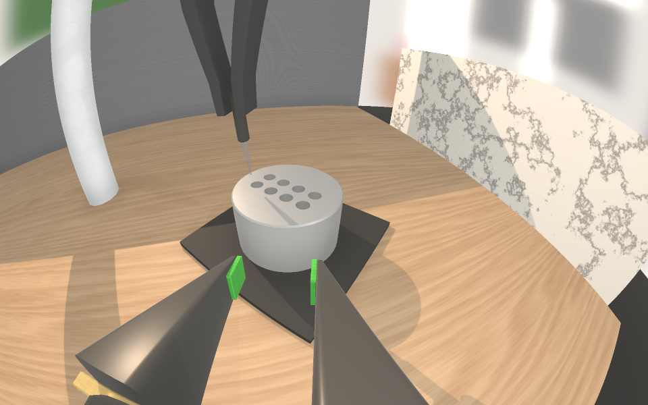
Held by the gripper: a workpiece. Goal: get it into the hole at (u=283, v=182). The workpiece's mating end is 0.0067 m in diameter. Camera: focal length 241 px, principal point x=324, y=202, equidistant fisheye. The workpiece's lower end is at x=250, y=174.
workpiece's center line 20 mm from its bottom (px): x=246, y=153
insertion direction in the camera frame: [-0.07, 0.81, 0.58]
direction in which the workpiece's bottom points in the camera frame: [0.01, 0.76, 0.65]
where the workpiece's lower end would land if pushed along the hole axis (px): x=252, y=186

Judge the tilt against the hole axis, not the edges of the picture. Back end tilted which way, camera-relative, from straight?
Toward the camera.

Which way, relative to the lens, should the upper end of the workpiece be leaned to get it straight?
Away from the lens

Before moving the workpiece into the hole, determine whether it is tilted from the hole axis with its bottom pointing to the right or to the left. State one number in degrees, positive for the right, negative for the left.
5.6

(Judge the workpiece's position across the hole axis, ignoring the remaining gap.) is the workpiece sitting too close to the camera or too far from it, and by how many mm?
too close to the camera, 3.3 mm

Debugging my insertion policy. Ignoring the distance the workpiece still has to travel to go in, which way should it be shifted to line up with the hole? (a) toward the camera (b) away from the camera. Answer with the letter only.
b
